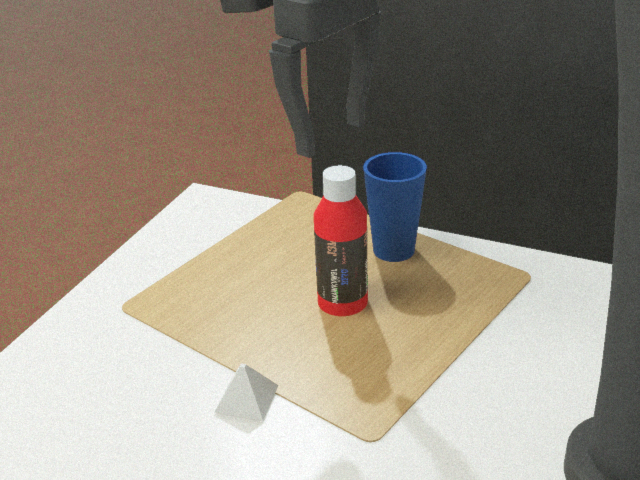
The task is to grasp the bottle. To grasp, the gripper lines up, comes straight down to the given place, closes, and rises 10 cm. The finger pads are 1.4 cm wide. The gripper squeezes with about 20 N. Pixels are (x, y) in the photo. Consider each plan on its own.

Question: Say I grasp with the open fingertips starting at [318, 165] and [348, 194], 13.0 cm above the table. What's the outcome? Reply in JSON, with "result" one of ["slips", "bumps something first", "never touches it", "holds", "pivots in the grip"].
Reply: {"result": "holds"}

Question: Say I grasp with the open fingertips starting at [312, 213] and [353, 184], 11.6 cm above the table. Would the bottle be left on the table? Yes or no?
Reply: No

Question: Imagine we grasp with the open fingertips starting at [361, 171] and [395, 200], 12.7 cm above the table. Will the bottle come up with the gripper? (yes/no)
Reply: no
